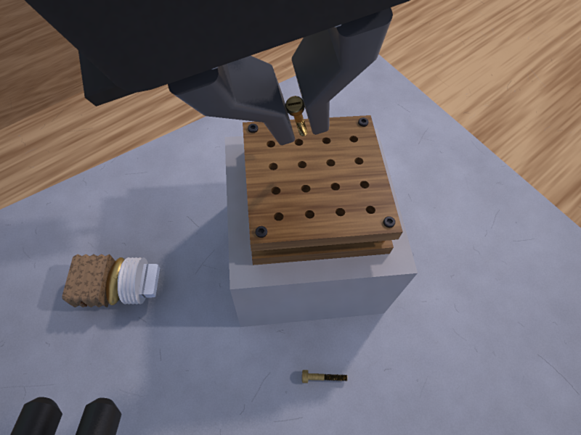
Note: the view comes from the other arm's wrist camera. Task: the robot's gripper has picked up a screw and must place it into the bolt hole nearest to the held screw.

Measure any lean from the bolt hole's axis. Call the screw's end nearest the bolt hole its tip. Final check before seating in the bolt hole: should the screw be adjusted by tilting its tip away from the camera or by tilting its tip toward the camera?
It should be adjusted by tilting its tip 18° toward the camera.
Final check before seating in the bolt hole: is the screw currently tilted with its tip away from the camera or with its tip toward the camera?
It is tilted with its tip 18° away from the camera.
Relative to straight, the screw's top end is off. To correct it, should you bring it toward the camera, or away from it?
away
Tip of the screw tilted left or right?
Right
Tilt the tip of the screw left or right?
Left
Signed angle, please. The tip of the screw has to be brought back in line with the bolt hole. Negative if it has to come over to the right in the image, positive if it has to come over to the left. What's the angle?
10°
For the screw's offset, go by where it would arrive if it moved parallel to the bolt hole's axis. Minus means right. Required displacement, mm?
-0.9 mm
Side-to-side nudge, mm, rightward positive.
0.9 mm
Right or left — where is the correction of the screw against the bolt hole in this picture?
Right
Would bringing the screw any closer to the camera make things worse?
No
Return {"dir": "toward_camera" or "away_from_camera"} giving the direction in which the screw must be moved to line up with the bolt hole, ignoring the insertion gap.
{"dir": "toward_camera"}
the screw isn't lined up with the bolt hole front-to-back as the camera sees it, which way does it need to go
forward, toward the camera
